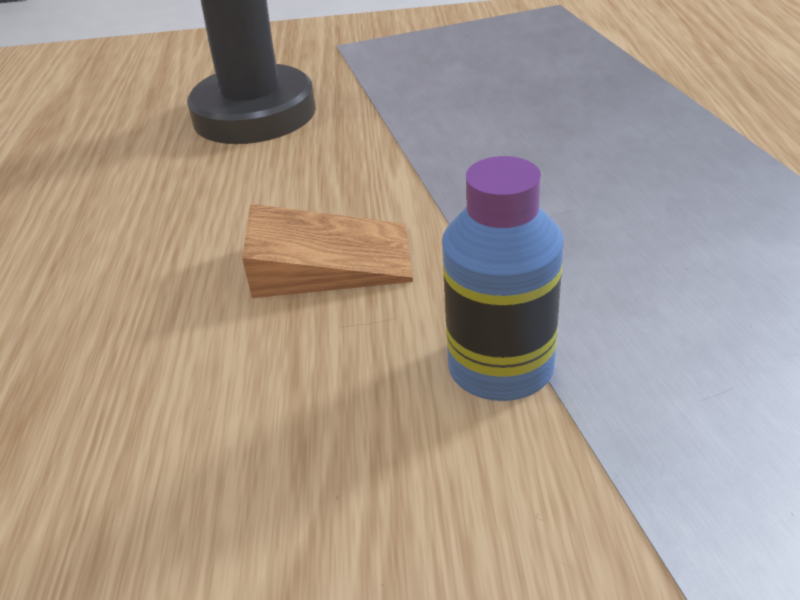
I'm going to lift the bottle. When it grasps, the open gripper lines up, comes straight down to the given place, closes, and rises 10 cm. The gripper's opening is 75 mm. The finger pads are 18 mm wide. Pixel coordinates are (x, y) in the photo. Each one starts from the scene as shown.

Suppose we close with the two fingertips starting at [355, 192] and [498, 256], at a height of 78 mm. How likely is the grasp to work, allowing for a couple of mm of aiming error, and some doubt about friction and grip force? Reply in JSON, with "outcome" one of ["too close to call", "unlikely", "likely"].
{"outcome": "unlikely"}

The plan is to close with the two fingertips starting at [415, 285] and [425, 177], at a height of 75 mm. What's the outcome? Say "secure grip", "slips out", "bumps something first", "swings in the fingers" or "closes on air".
closes on air

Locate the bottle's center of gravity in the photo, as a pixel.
[501, 290]
